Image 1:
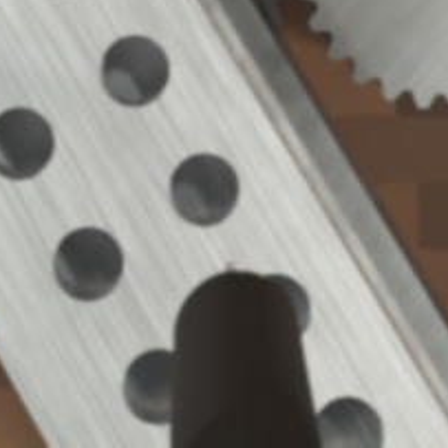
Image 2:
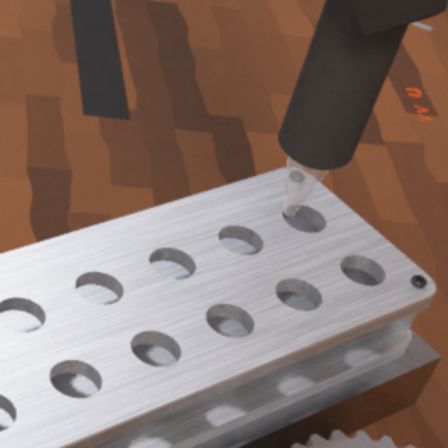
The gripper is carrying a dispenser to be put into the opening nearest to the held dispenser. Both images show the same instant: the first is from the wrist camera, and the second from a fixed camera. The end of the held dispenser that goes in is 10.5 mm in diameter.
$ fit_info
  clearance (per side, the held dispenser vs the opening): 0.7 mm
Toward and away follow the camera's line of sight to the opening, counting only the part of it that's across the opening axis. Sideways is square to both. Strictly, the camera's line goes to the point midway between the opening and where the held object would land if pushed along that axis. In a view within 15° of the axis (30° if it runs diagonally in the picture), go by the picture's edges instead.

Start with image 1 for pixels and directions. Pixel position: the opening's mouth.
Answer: (204, 189)
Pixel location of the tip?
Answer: (231, 269)
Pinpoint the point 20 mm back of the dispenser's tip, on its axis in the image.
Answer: (237, 344)
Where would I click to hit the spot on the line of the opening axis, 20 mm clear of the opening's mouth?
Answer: (198, 237)
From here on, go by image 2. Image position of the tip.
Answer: (288, 213)
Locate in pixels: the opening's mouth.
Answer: (230, 320)
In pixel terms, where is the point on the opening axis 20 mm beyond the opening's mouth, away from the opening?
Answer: (254, 255)
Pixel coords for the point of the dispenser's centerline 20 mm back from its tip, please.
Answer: (318, 136)
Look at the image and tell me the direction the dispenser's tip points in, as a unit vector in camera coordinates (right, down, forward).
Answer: [-0.13, 0.62, 0.77]
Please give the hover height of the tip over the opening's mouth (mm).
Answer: 36.2 mm
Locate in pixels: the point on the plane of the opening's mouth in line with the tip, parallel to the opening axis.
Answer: (241, 336)
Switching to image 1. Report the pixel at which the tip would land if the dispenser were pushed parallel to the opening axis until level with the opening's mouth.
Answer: (236, 177)
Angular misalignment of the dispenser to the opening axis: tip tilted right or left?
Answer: Left
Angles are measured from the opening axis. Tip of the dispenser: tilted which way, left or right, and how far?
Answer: 3° to the left
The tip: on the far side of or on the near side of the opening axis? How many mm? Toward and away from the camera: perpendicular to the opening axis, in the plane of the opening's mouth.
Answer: Near side, 2.5 mm
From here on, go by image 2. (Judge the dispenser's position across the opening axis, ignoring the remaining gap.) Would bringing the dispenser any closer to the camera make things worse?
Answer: Yes
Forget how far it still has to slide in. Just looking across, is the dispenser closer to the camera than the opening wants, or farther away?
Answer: closer
